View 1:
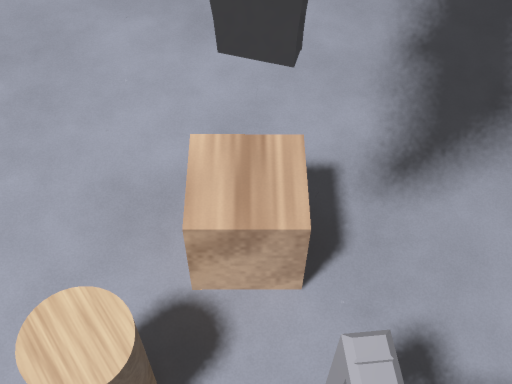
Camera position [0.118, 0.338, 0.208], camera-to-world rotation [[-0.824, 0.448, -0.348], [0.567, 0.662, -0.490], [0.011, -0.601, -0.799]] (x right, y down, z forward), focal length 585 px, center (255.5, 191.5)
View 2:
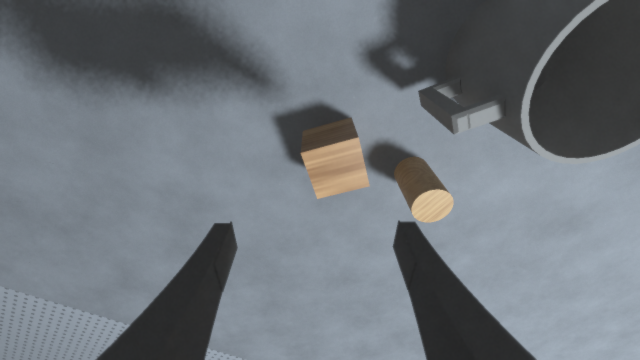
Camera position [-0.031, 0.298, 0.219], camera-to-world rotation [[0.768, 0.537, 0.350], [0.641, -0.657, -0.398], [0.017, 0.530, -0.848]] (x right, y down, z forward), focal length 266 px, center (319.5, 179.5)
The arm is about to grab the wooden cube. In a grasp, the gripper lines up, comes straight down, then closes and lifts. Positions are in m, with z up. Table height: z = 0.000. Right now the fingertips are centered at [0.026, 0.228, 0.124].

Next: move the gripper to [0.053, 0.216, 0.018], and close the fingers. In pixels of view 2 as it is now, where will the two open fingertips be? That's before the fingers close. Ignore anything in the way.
[285, 171] and [374, 170]

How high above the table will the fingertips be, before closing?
0.018 m

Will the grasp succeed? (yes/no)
yes
